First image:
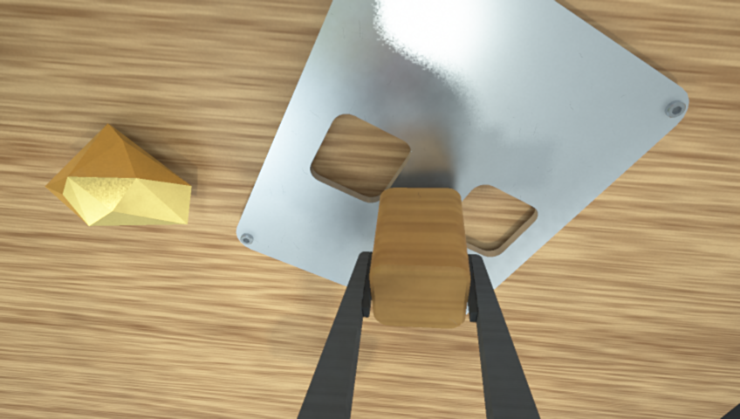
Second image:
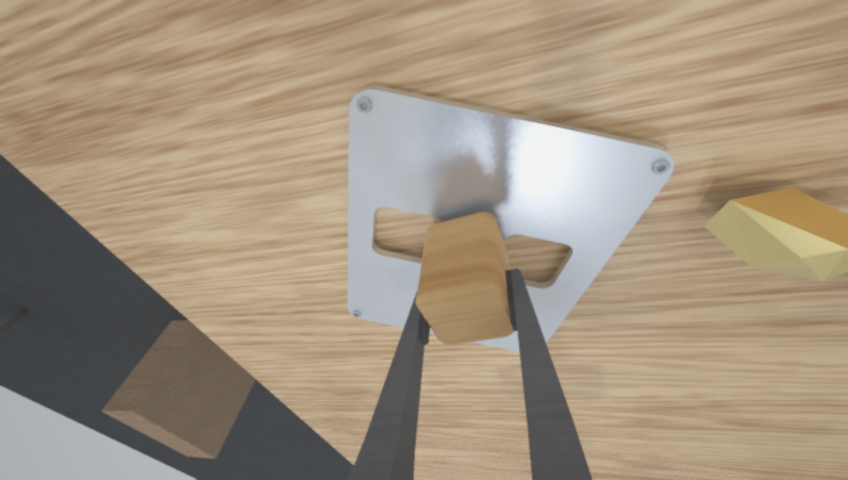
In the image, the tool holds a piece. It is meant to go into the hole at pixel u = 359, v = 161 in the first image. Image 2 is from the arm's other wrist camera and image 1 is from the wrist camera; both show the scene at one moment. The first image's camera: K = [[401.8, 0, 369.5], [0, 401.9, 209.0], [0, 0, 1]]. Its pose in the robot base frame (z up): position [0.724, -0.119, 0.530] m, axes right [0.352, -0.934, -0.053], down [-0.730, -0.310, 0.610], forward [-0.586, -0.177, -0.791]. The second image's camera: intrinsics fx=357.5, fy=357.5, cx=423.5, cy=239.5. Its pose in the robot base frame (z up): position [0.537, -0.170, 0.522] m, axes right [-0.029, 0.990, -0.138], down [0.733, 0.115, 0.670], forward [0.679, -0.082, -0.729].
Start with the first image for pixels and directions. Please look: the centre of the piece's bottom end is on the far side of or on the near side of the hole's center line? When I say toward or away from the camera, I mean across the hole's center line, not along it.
far side

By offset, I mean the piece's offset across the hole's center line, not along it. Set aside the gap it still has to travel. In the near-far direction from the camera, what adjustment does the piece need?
Move it nearer the camera.
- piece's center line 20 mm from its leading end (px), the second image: (467, 277)
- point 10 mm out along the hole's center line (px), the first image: (357, 177)
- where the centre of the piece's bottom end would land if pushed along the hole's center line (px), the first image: (419, 210)
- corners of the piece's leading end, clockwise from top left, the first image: (382, 188), (458, 188), (453, 243), (386, 242)

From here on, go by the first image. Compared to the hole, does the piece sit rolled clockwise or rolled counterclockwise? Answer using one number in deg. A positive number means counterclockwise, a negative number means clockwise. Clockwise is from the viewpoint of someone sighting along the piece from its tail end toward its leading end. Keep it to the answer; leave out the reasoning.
32

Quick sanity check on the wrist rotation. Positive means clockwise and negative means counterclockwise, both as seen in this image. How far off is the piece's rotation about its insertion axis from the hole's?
-32°
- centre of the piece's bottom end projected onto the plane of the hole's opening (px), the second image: (468, 236)
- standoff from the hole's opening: 4.3 mm
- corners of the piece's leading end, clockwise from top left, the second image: (426, 227), (489, 210), (507, 259), (448, 271)
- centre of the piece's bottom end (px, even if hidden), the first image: (419, 217)
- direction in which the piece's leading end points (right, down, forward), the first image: [0.10, -0.64, 0.77]

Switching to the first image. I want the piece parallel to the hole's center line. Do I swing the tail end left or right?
right

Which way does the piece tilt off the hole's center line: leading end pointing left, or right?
right
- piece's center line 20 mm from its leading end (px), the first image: (419, 255)
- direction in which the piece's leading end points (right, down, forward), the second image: [0.10, -0.64, 0.77]
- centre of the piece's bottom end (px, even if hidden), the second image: (467, 243)
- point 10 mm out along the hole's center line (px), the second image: (531, 280)
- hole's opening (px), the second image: (529, 263)
